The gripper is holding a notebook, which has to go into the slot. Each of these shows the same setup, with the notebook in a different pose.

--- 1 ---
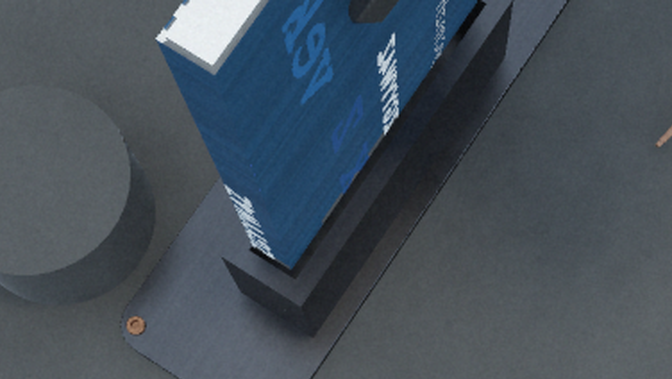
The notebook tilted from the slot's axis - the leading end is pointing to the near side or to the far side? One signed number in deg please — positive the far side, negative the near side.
+0.2
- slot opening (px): [370, 124]
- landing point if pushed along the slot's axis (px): [367, 122]
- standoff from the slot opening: 0.4 mm

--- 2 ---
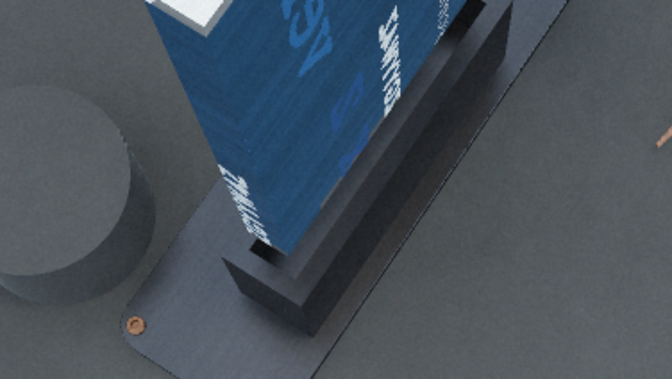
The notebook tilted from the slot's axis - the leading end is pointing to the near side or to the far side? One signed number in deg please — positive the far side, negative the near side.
0.0
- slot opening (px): [370, 124]
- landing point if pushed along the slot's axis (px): [370, 124]
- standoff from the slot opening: 10.6 mm

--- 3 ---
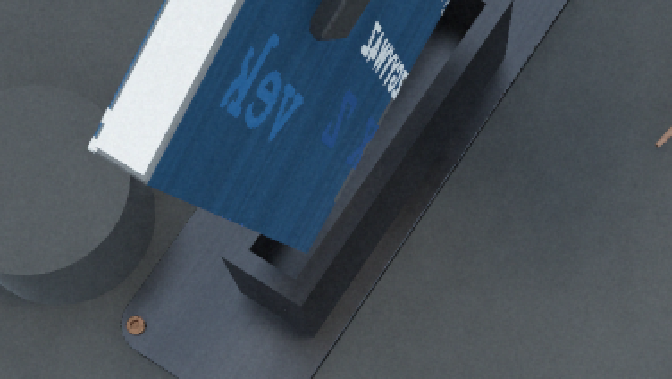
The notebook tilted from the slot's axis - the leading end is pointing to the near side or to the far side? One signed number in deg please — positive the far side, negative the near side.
+12.5
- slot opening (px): [370, 124]
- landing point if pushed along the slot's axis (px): [378, 115]
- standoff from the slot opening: 14.8 mm

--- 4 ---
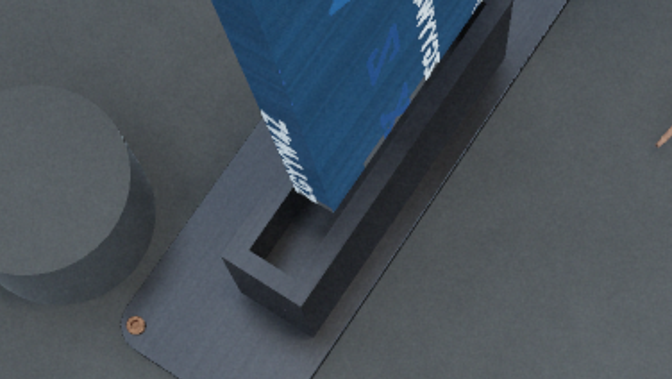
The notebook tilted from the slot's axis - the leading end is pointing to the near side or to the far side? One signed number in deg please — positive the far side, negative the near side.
-4.2
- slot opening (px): [370, 124]
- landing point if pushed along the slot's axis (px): [409, 71]
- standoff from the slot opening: 1.0 mm

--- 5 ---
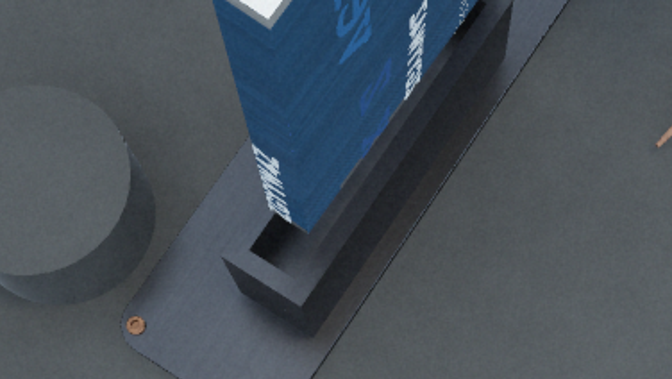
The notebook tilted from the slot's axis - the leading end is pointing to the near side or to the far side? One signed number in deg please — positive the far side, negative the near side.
+2.0
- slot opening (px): [370, 124]
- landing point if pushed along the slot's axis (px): [388, 97]
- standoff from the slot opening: 5.2 mm

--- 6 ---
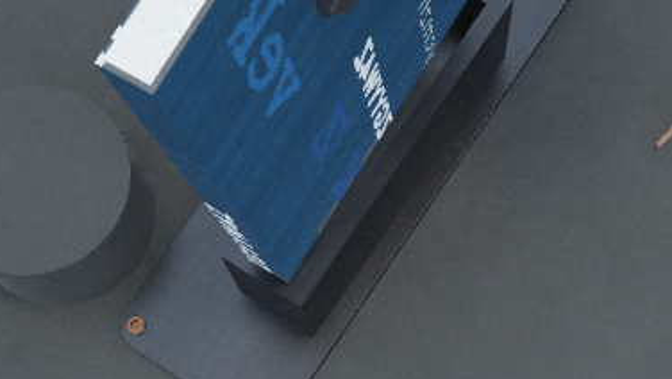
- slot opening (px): [370, 124]
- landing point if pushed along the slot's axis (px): [362, 135]
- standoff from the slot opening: 3.8 mm

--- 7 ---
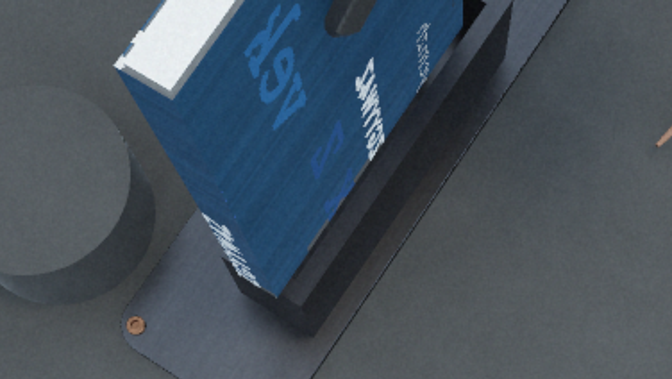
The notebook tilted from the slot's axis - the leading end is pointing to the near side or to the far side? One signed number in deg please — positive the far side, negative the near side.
-1.7
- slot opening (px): [370, 124]
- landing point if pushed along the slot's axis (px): [353, 150]
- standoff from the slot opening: 0.9 mm

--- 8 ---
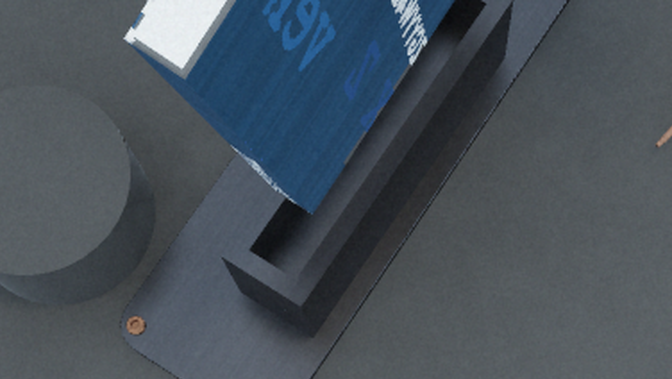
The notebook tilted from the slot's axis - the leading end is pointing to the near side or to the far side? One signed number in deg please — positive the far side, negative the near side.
+9.4
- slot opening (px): [370, 124]
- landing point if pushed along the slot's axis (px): [395, 89]
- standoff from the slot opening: 17.6 mm
